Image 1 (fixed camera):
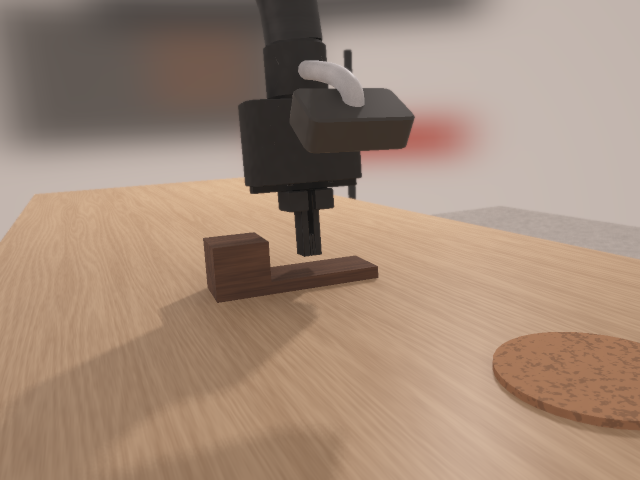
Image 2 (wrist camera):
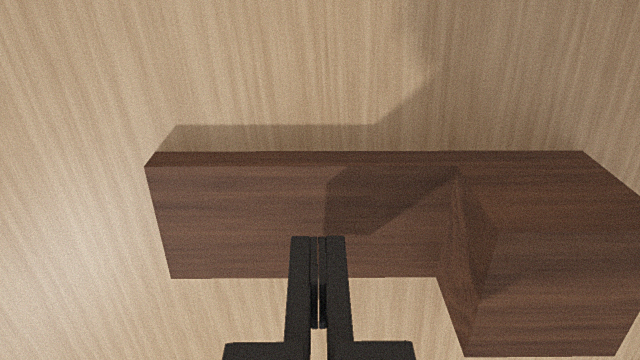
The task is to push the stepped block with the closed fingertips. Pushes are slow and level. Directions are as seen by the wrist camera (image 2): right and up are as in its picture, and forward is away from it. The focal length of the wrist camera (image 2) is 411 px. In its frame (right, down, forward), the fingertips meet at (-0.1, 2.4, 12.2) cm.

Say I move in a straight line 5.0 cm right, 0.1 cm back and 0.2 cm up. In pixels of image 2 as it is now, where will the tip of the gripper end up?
(488, 251)

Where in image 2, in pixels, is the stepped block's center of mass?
(445, 237)

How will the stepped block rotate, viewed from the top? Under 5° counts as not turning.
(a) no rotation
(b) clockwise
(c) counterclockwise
a

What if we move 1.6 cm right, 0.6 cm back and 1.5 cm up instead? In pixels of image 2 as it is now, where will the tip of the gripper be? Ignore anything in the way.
(373, 209)
